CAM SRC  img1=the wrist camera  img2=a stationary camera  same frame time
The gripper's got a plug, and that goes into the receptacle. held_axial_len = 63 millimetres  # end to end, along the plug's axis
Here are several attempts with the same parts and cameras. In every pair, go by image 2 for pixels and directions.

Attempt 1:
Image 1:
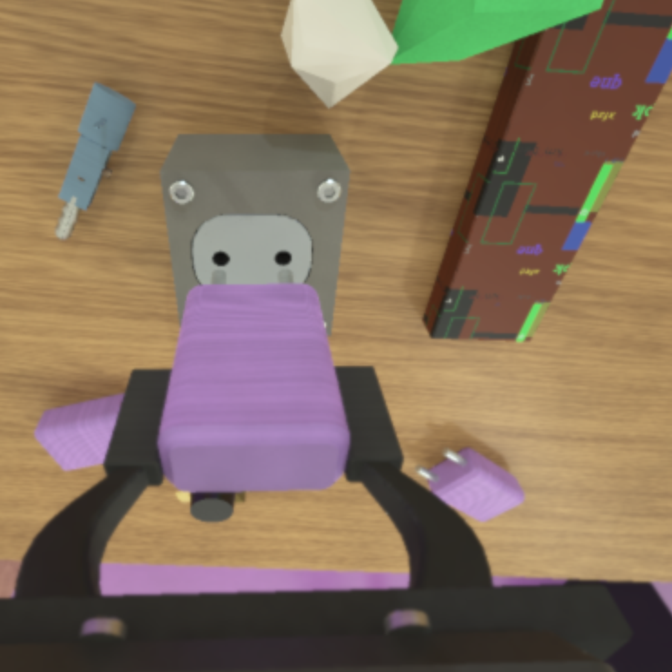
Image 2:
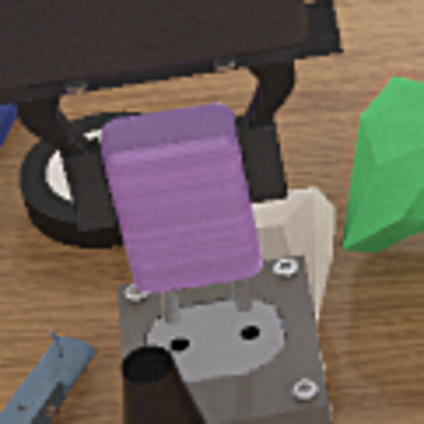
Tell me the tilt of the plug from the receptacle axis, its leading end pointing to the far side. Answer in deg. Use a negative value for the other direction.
0.0
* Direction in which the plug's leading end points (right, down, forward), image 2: [0.04, 0.69, 0.72]

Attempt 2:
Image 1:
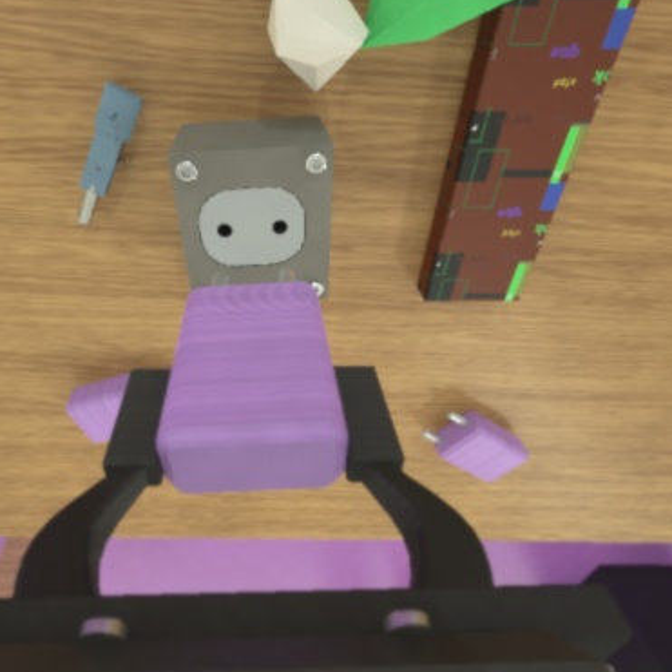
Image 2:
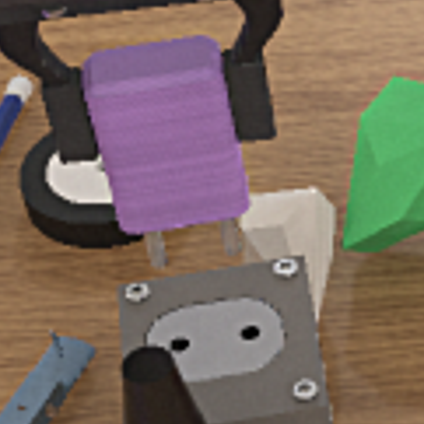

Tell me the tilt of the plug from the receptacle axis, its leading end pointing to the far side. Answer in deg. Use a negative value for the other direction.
-0.4
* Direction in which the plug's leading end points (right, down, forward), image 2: [0.05, 0.70, 0.72]

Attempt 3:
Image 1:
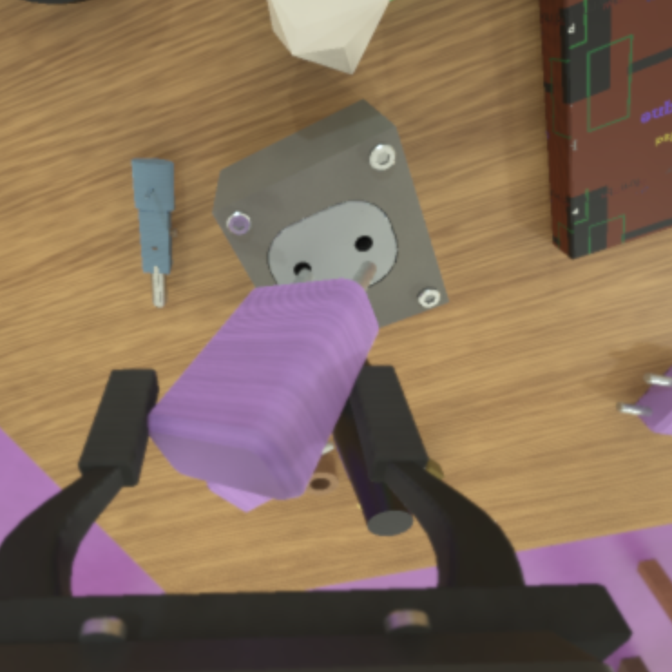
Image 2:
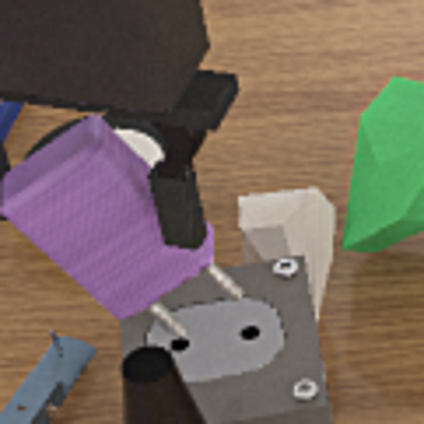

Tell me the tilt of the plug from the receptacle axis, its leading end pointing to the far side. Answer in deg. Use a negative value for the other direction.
-8.9
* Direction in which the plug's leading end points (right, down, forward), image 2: [0.54, 0.59, 0.61]

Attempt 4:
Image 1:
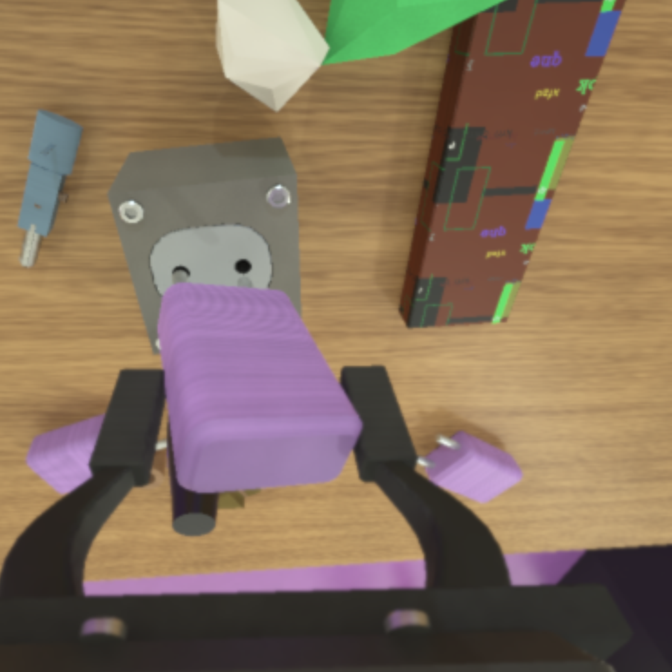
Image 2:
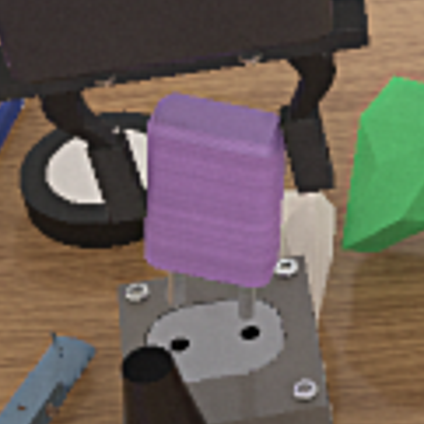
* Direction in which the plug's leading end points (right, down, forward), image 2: [-0.14, 0.71, 0.69]
